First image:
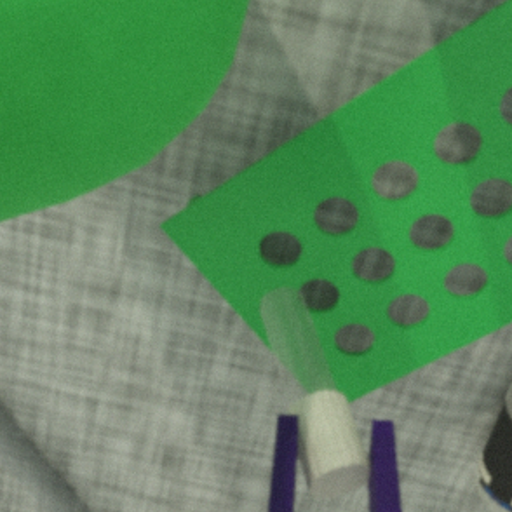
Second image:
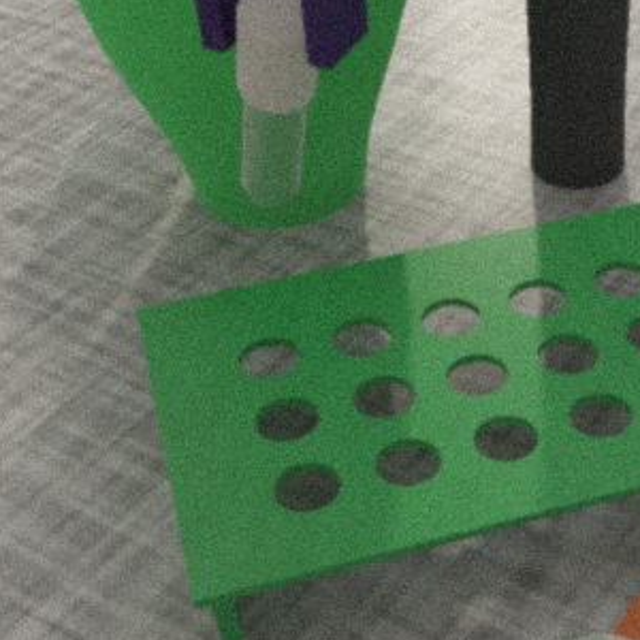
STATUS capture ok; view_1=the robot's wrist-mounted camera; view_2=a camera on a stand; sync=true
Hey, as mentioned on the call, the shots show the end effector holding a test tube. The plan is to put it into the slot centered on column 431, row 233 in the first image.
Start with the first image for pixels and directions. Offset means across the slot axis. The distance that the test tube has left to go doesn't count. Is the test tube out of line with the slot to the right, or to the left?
left

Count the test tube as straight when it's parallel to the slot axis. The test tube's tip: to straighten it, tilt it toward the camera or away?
Away, by 17.9°.

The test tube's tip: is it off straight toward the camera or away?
Toward, by 17.9°.

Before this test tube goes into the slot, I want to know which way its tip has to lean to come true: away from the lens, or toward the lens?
Away from the lens

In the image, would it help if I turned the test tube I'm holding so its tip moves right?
Yes

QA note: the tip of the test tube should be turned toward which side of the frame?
Right

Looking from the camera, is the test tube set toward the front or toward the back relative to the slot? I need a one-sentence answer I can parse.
It is set toward the front.
